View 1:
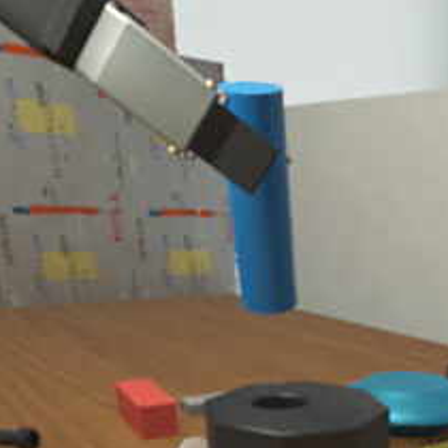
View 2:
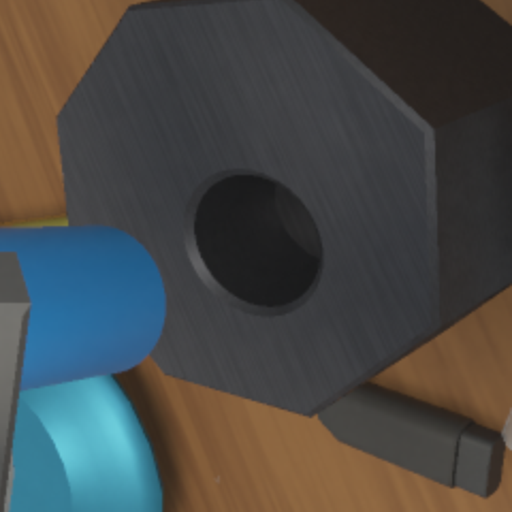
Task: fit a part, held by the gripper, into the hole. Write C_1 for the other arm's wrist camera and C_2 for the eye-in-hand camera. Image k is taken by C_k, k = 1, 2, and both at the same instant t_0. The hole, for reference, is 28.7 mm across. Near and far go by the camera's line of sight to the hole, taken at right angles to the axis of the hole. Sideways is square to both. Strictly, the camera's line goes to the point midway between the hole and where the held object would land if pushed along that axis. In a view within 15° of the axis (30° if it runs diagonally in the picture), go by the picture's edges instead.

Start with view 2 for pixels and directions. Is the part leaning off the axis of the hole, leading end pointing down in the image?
Yes

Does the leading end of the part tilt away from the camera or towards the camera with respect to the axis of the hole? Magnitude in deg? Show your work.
Leading end at (99, 298)
10 mm back along its center line: (64, 302)
If it were straight, that would be at (59, 316)
The difference has a component of 8.4 px towards the camera
At about 3.88 px/mm, that's 8.4 / 3.88 = 2.2 mm
Its tail end leans asin(2.2 / 10) = 13° that way, so its leading end points away from the camera
Final answer: 13 degrees away

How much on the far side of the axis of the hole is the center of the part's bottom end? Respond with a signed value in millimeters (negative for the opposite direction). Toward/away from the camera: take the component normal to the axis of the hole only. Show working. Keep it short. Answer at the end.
View 2: leading end at (99, 298), hole at (248, 243)
View 1: leading end at (269, 302), hole at (279, 400)
Let g be the gap along the axis, d the offset away from view 2's camera, and s the offset downward in view 2
s ≈ -2.0 mm
In view 2 it looks 26.4 mm out along the axis: 0.62 g + 0.78 d + 0.01 s = 26.4
In view 1 it looks 46.2 mm out along the axis: 0.96 g + 0.18 d + 0.21 s = 46.2
Solving: g = 49.6 mm, d = -5.6 mm
Final answer: -5.6
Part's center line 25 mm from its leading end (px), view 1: (264, 249)
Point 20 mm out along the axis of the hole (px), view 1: (278, 362)
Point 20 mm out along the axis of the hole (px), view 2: (187, 271)
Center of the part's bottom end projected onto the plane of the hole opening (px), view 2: (265, 225)
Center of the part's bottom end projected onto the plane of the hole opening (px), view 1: (273, 403)

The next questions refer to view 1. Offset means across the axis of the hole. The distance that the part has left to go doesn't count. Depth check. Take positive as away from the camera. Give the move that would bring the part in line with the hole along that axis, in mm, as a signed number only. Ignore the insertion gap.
+5.1

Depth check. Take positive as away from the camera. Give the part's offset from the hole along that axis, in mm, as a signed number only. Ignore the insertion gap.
-5.1
